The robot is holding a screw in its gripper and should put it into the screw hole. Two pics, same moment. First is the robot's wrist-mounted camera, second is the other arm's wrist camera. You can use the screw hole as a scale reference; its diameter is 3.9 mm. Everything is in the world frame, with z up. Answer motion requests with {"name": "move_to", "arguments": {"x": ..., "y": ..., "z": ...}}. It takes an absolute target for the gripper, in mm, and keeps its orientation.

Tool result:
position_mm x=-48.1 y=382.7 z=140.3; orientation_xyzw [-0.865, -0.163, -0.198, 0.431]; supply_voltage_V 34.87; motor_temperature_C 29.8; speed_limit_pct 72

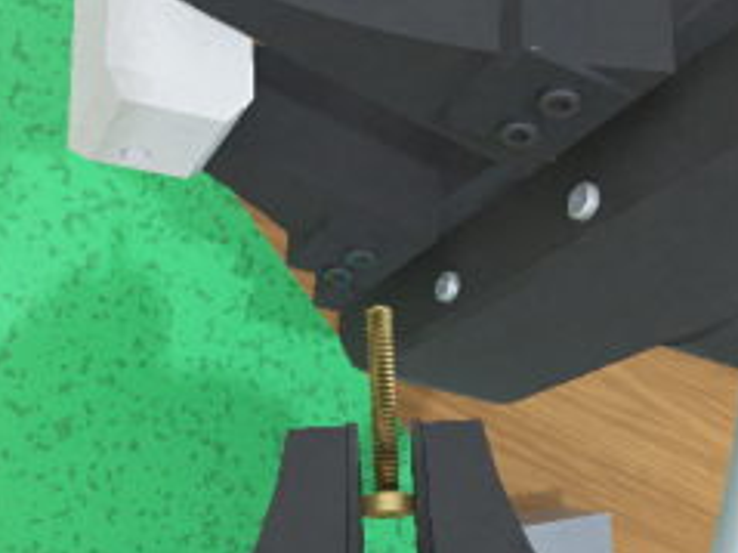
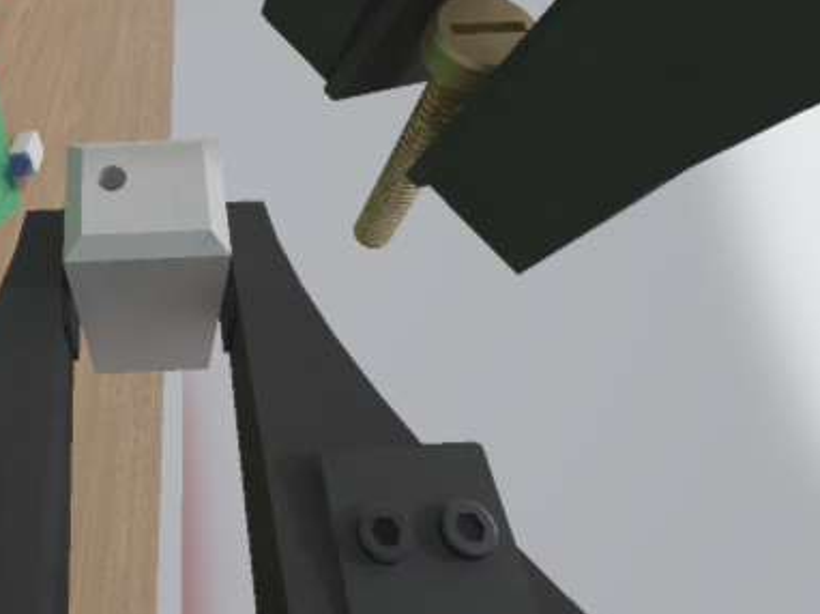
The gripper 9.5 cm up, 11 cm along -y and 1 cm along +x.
{"name": "move_to", "arguments": {"x": -38.1, "y": 272.7, "z": 235.3}}
